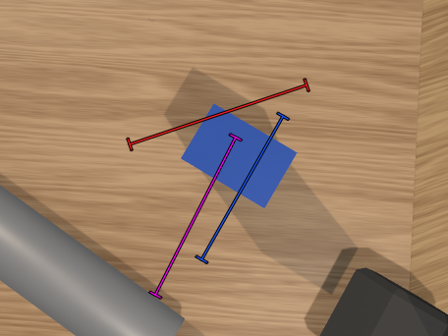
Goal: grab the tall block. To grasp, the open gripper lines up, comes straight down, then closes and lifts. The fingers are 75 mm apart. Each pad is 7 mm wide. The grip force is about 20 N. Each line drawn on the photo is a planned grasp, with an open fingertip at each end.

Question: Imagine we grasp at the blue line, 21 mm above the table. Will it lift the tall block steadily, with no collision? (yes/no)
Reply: yes
